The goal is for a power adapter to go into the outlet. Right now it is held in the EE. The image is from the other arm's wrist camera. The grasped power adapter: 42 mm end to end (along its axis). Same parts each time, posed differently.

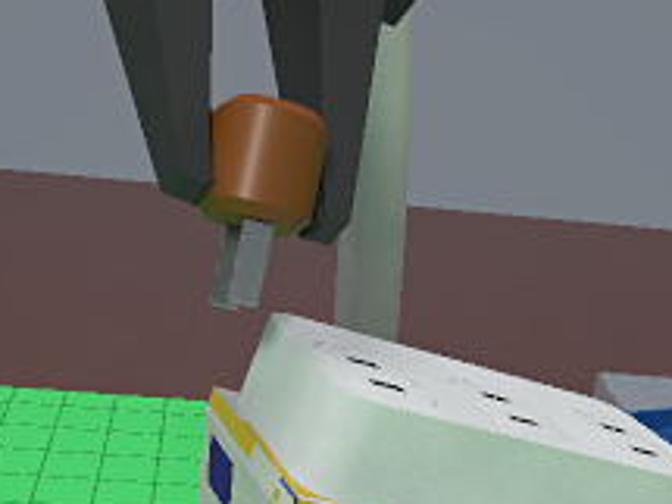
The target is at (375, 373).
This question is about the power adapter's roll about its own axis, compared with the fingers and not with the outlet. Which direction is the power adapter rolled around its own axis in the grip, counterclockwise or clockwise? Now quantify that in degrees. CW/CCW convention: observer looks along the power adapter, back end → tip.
Clockwise, 8°

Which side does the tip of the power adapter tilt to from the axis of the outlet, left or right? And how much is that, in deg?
Right, 10°

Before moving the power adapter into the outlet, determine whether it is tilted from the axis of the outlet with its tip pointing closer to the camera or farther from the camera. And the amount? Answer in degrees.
Closer, 19°

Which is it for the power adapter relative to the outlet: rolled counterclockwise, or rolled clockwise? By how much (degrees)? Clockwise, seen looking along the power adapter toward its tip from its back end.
Clockwise, 8°

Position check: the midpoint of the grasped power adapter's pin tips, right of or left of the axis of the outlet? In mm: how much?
Left, 32.9 mm

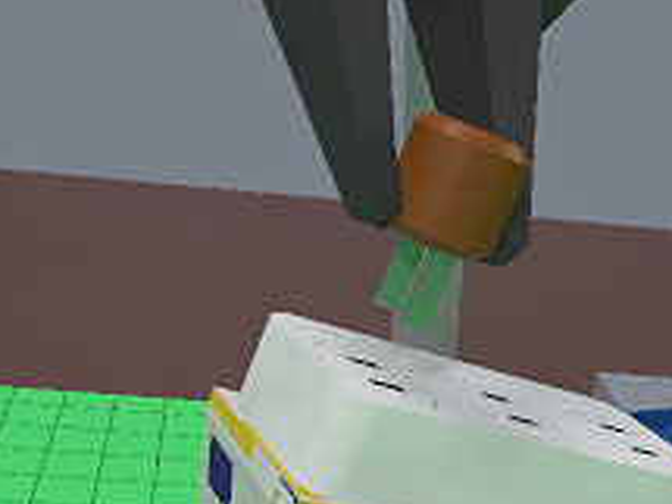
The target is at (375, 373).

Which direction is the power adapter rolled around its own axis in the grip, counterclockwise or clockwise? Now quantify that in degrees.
0°

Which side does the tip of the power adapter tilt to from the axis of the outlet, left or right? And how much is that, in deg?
0°

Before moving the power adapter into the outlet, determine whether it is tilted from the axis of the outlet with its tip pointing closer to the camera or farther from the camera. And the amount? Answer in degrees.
0°

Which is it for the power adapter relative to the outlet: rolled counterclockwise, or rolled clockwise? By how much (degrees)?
0°

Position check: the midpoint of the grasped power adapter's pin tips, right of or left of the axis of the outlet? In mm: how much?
0.0 mm

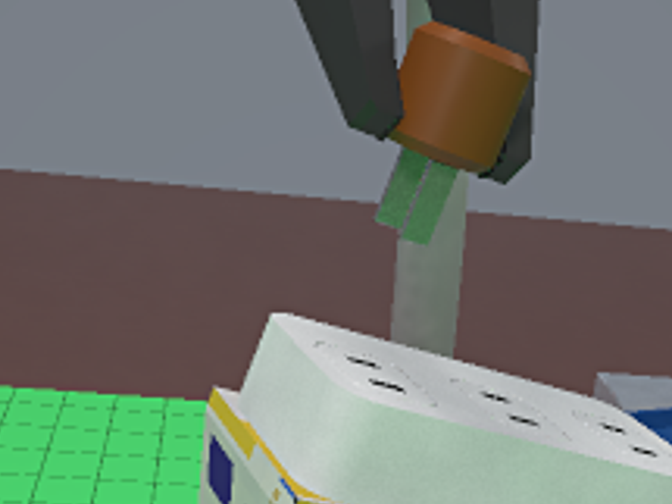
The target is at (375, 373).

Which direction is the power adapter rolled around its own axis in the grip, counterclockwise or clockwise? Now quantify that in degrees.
0°

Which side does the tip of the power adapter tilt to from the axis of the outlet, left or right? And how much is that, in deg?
0°

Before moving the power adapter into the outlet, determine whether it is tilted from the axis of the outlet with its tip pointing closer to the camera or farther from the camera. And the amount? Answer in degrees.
0°

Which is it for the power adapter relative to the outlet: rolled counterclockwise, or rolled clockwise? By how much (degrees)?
0°

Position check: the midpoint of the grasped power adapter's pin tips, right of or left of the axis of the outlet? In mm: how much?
Left, 6.5 mm
